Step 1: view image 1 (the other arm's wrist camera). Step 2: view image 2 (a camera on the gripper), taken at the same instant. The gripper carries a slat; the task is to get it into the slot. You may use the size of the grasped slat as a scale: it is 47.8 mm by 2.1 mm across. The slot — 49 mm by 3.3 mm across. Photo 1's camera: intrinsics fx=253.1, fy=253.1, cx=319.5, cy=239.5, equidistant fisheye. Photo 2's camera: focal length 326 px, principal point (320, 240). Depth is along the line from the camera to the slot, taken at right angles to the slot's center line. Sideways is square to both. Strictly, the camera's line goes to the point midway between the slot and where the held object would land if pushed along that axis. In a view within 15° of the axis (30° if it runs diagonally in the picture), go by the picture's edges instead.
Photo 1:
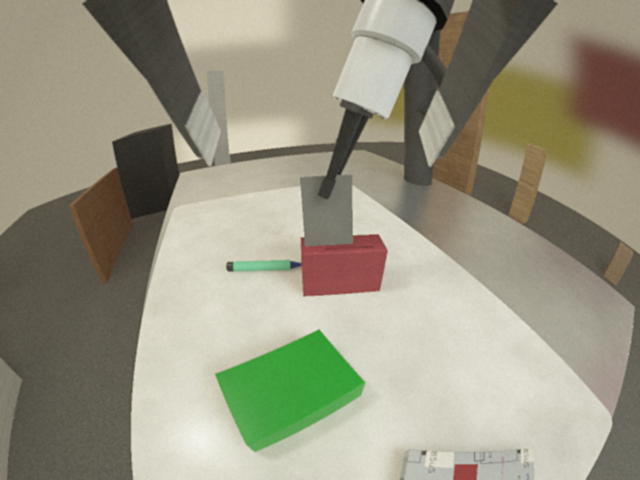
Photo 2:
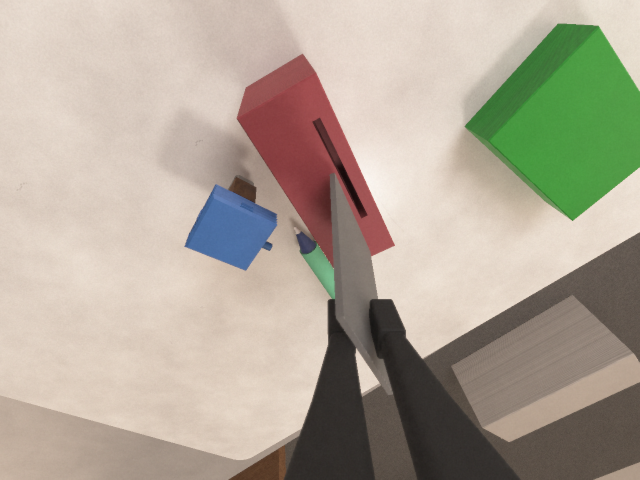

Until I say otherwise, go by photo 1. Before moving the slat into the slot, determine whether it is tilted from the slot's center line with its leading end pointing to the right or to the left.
Right
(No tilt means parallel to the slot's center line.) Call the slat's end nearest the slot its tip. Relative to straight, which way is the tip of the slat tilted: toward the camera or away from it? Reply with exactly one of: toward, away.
toward
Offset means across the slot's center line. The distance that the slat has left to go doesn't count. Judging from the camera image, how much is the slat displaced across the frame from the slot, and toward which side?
20.8 mm toward the left
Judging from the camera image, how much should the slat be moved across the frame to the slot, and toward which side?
20.8 mm toward the right
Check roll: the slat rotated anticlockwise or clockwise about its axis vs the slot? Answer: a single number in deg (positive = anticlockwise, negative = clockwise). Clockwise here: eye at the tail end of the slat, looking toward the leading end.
-3
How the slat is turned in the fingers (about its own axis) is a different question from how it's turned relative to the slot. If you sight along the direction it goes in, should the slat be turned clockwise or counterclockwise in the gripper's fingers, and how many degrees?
Clockwise, 23 degrees
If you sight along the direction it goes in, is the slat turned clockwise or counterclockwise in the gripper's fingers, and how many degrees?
Counterclockwise, 23 degrees
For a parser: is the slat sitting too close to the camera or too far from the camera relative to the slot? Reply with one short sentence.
It is too far from the camera.
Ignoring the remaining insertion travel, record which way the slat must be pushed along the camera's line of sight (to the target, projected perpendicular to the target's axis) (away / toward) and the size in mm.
Toward, 0.9 mm
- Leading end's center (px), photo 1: (328, 244)
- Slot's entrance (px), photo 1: (349, 247)
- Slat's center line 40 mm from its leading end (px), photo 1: (327, 205)
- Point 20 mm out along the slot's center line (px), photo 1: (351, 230)
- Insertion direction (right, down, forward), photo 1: [-0.01, 0.85, 0.52]
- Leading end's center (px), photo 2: (352, 216)
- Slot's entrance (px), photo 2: (342, 173)
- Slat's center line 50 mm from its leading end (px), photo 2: (363, 308)
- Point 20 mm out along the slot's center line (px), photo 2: (352, 196)
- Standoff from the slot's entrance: 1.5 mm
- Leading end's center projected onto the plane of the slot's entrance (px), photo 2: (351, 214)
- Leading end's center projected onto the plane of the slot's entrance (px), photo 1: (328, 246)
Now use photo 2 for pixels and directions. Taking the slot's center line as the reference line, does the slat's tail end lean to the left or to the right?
Left
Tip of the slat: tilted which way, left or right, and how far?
9° to the right
